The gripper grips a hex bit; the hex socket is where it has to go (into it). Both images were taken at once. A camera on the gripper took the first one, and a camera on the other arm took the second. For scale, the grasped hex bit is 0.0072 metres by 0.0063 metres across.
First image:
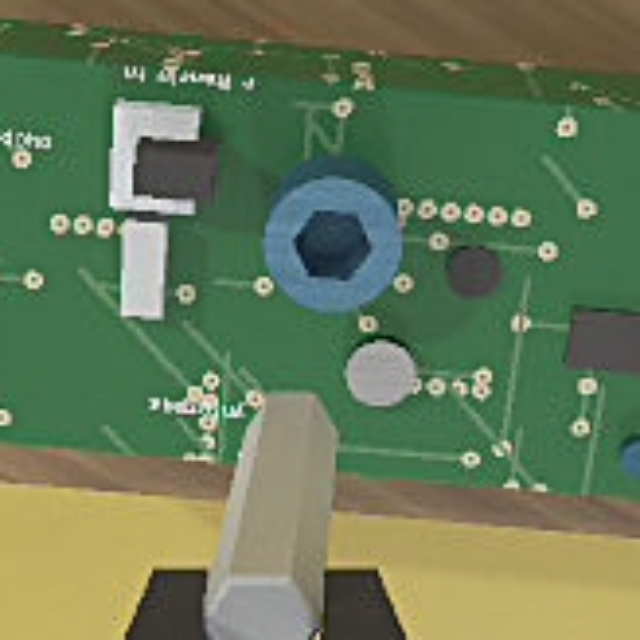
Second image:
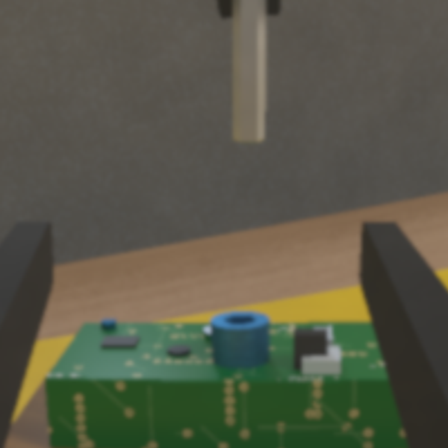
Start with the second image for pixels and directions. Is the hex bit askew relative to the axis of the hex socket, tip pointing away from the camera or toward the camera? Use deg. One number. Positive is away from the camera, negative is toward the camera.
6
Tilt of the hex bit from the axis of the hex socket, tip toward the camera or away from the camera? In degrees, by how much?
Away, 6 degrees
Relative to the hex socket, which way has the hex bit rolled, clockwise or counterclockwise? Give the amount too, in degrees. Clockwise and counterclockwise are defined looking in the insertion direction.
Counterclockwise, 5 degrees
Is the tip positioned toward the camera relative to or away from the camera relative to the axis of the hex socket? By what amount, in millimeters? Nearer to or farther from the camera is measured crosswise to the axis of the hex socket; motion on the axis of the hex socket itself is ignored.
Away, 2 mm
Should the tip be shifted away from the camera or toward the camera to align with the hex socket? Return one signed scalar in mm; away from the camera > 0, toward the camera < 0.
-2
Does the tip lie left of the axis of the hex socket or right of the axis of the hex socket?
Right
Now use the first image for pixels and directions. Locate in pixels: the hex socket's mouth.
(332, 245)
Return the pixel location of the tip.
(292, 429)
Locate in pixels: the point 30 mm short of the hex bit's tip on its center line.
(268, 572)
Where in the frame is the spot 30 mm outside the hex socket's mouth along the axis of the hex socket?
(331, 351)
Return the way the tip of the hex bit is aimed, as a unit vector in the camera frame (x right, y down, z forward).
[0.06, -0.33, 0.94]
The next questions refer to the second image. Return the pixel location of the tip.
(248, 139)
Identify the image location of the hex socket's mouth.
(240, 319)
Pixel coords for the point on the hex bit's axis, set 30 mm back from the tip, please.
(248, 7)
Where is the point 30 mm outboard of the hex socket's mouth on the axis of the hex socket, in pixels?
(236, 192)
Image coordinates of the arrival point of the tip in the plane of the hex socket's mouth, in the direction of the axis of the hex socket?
(252, 316)
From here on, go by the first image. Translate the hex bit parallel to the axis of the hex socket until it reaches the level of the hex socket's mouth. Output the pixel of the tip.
(302, 266)
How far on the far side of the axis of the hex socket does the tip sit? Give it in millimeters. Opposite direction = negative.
2
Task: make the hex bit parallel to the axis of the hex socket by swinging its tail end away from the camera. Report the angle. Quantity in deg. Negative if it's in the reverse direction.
6
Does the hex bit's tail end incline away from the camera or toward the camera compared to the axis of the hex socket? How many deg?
Toward, 6 degrees
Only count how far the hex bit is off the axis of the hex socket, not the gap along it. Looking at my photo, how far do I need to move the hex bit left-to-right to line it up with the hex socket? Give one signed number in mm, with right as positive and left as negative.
+3 mm
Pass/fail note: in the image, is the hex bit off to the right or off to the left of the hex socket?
Off to the left
